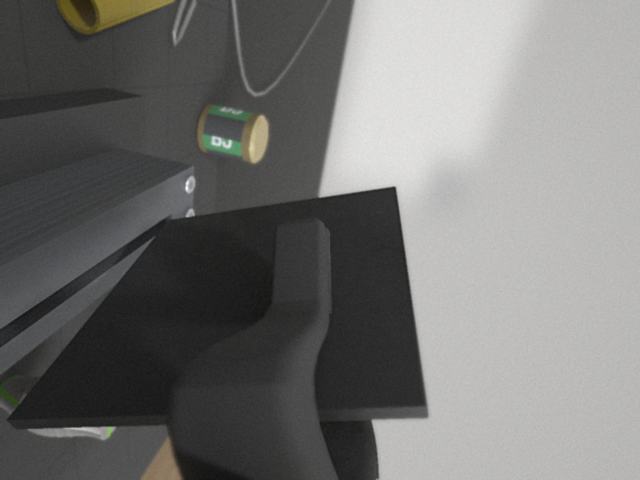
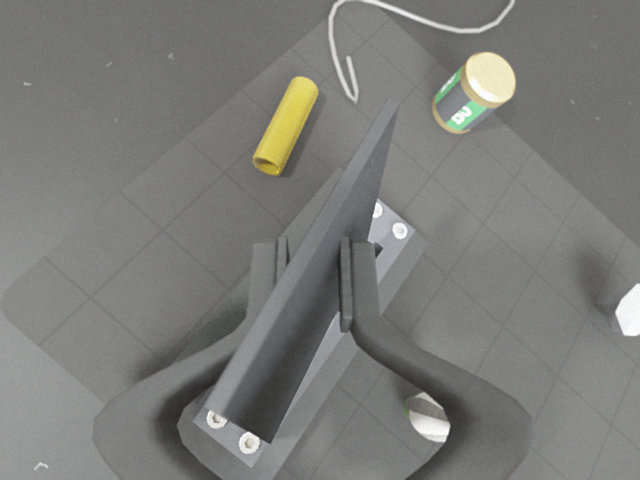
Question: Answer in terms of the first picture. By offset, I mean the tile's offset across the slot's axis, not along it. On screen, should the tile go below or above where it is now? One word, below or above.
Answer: above
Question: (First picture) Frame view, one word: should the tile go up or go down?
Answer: up
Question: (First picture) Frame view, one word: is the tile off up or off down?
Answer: down
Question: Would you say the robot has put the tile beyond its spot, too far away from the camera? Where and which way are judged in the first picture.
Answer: No
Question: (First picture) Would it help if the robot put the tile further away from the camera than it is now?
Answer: Yes
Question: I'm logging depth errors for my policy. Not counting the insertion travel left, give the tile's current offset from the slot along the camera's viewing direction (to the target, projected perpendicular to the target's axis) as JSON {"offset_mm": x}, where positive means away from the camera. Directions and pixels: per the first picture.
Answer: {"offset_mm": -8.1}
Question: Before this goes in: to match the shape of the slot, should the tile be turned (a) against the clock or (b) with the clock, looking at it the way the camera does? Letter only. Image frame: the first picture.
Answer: b
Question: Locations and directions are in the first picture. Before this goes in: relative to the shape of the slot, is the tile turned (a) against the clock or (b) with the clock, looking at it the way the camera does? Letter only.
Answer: a
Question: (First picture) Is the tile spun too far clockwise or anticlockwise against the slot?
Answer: anticlockwise
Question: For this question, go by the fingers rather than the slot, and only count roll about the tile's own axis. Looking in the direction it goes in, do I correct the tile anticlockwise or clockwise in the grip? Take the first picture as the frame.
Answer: anticlockwise
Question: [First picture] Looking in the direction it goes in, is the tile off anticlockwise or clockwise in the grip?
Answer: clockwise
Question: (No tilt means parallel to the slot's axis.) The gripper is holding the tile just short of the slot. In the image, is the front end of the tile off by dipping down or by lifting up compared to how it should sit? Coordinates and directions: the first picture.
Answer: down
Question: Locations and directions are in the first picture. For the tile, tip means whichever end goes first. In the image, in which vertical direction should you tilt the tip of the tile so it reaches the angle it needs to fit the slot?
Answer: Up
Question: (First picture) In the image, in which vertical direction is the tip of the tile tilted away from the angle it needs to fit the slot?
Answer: Down
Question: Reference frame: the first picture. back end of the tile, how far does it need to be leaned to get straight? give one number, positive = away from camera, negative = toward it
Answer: +11°
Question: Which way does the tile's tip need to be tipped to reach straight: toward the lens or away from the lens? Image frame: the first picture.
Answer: Toward the lens, by 11°.
